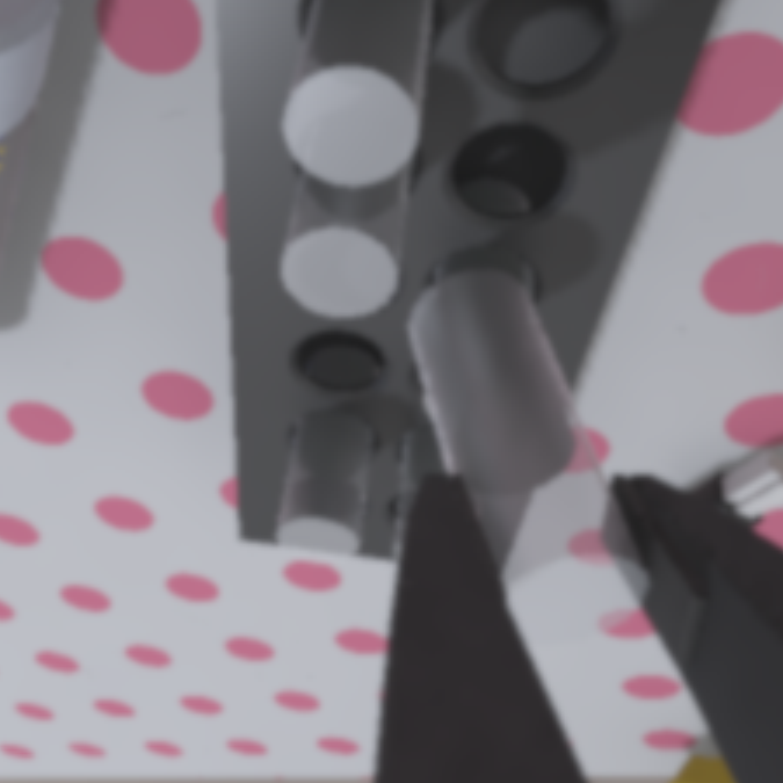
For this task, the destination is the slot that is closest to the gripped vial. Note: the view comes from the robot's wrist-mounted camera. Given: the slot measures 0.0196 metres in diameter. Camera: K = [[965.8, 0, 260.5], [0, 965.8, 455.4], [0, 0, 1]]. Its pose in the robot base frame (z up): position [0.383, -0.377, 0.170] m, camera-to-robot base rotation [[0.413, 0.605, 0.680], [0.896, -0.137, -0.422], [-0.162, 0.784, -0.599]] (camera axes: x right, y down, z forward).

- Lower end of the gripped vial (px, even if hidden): [467, 314]
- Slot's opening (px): [508, 178]
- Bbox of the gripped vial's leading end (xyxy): [414, 270, 520, 354]
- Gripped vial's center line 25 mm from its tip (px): [508, 432]
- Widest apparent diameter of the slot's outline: 119 px
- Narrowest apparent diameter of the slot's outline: 95 px
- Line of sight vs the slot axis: 36°
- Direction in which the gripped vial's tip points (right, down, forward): [-0.08, -0.73, 0.68]
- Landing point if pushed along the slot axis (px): [474, 177]
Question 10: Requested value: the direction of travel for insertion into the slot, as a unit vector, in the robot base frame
[0.00, 0.00, -1.00]
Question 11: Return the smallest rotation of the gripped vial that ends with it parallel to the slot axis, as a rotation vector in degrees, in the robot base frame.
[15, -1, 0]
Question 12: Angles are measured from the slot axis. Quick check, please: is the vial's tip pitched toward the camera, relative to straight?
No
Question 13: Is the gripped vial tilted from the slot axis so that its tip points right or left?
Left
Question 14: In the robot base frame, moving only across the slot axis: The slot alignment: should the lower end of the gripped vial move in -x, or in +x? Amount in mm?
+x, 1.8 mm
